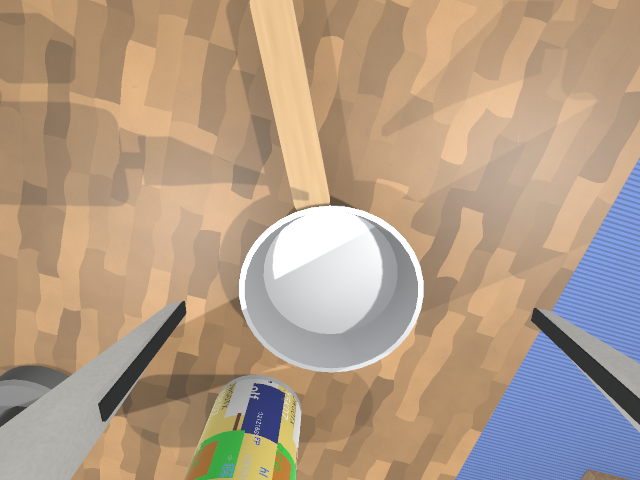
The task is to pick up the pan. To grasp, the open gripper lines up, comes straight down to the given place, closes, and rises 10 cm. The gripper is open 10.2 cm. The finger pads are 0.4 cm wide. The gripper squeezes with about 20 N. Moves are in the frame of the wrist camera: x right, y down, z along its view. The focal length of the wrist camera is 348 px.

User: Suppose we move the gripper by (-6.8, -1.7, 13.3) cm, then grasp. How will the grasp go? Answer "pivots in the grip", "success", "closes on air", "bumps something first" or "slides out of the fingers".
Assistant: pivots in the grip

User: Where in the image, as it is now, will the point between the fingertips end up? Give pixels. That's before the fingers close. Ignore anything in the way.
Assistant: (235, 245)

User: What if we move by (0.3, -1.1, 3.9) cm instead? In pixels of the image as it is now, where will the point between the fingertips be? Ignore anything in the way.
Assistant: (353, 263)

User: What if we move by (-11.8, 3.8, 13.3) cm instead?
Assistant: (162, 326)

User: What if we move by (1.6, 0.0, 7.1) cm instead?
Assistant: (373, 281)

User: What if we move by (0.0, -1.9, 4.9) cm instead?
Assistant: (345, 243)

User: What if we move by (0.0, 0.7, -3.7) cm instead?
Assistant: (378, 384)

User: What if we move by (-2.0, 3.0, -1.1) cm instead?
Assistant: (287, 431)

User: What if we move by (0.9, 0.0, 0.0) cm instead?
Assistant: (387, 311)

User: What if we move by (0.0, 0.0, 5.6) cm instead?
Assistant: (344, 285)
